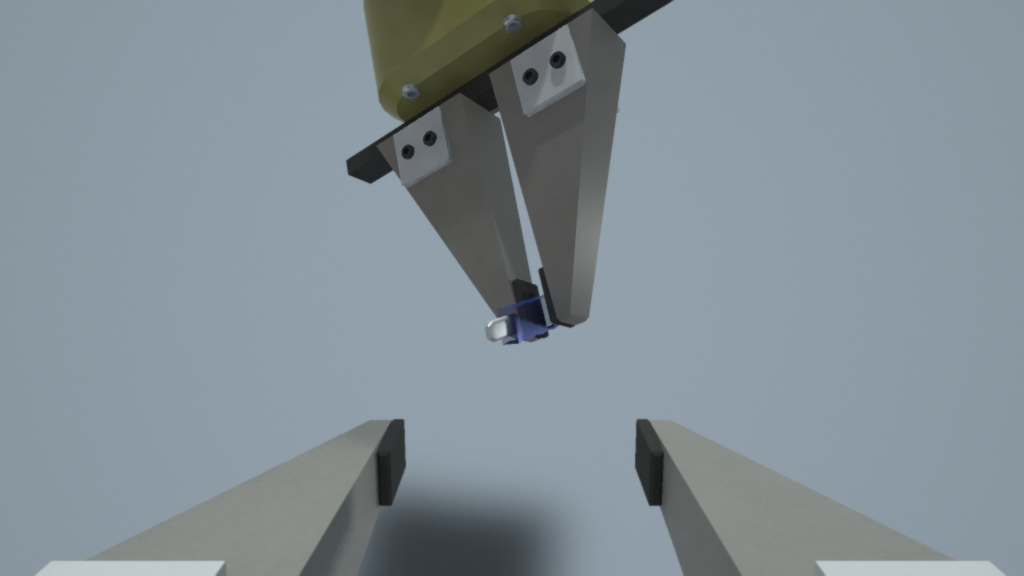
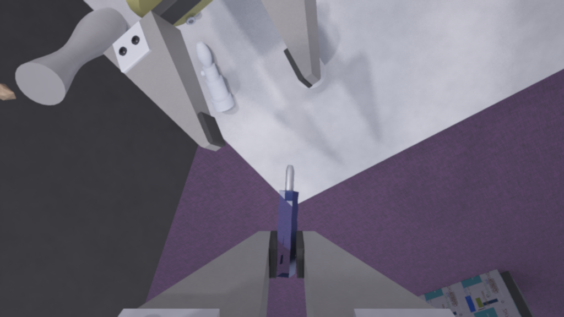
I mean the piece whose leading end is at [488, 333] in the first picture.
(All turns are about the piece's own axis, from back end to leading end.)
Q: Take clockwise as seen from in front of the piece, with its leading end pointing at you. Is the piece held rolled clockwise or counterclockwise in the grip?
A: Clockwise
